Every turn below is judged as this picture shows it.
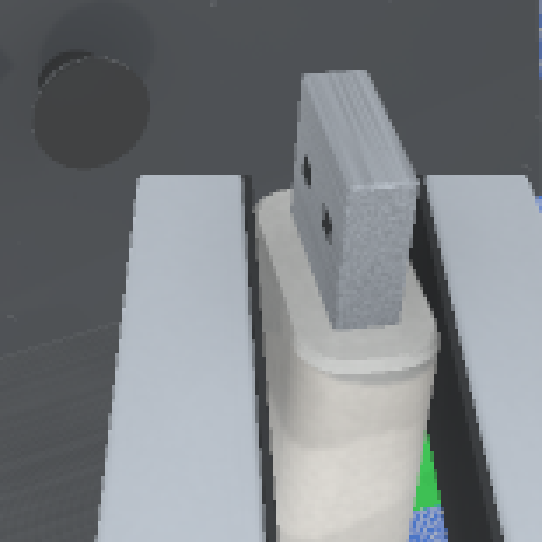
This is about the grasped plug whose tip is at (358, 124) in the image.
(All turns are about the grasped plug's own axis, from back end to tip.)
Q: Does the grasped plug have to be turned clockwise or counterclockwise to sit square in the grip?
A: Clockwise
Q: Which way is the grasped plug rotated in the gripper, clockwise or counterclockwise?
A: Counterclockwise
